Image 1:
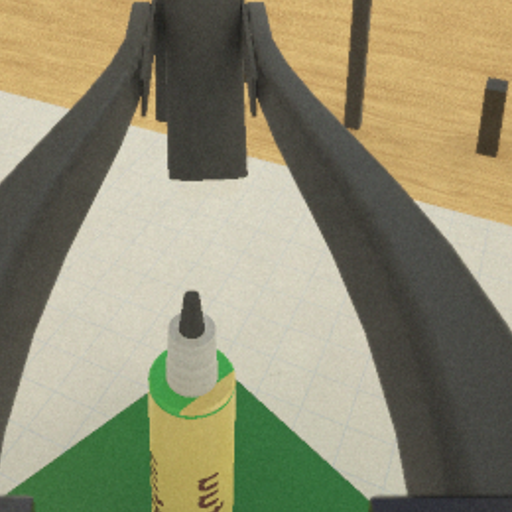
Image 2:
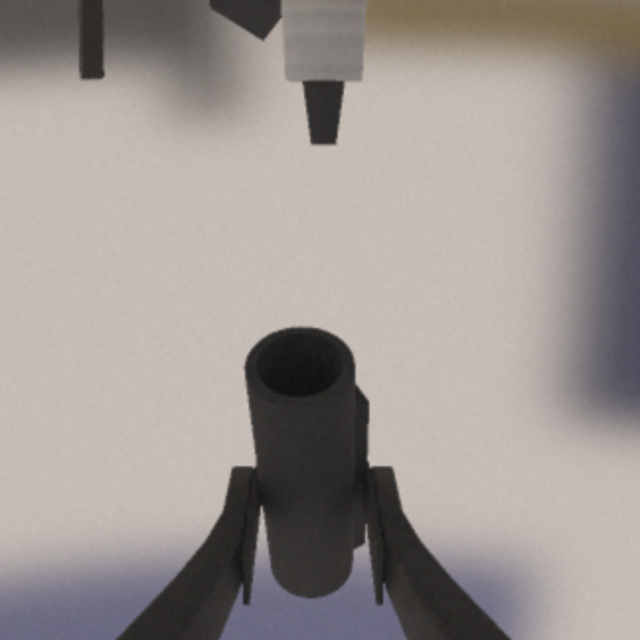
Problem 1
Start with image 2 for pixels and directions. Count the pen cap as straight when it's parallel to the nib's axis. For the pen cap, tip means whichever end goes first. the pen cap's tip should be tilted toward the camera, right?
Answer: no

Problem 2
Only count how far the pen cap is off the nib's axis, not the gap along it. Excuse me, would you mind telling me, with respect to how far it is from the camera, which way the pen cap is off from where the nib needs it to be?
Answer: Too near the camera

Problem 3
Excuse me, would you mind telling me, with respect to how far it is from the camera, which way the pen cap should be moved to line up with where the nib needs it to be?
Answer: Farther from the camera

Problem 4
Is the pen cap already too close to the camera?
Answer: Yes

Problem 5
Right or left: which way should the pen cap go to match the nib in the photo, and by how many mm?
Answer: Right, 3.1 mm

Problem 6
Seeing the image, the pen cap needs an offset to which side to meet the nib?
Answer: The right

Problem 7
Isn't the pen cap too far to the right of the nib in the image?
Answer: No

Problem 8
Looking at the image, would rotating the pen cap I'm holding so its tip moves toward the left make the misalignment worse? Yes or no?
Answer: Yes

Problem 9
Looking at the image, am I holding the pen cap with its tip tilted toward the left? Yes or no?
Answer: Yes
